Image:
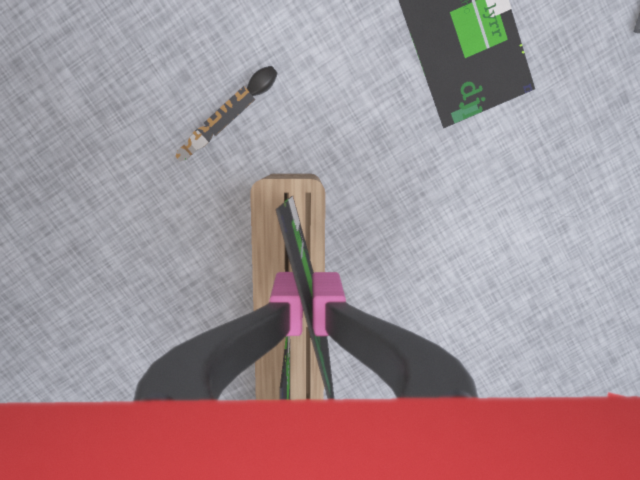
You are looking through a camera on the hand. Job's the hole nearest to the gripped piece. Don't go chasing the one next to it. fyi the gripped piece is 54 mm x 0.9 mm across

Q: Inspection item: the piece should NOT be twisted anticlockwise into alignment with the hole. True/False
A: True

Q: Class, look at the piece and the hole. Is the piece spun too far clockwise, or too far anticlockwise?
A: anticlockwise

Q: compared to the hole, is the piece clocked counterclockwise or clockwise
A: counterclockwise

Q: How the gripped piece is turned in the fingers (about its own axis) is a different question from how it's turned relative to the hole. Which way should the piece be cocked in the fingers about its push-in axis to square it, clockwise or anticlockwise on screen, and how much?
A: clockwise, 15°

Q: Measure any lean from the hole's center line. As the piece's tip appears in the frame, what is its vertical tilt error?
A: Tip tilted down

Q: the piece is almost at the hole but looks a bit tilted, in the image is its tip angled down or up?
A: its tip is angled down.

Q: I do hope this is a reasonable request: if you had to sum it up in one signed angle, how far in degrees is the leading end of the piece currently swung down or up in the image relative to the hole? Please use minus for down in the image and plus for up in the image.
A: -4°
